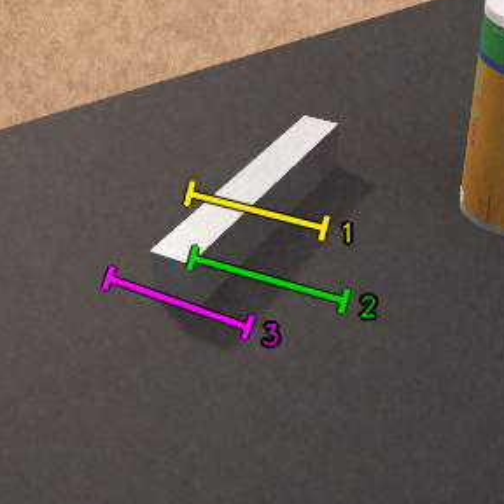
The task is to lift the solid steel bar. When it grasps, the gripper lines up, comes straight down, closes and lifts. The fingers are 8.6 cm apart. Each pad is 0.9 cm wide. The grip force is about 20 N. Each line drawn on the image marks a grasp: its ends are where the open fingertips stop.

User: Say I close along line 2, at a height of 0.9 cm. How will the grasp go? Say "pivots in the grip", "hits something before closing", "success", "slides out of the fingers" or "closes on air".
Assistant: hits something before closing
